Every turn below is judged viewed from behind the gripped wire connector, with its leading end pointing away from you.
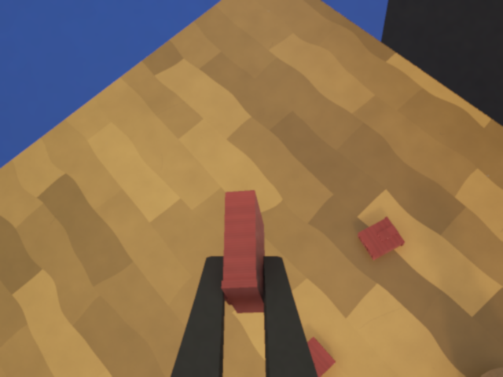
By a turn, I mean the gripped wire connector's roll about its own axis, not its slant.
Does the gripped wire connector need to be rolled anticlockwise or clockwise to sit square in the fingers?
Clockwise
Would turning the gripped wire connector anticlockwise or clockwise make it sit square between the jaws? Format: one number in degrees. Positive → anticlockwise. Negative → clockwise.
-8
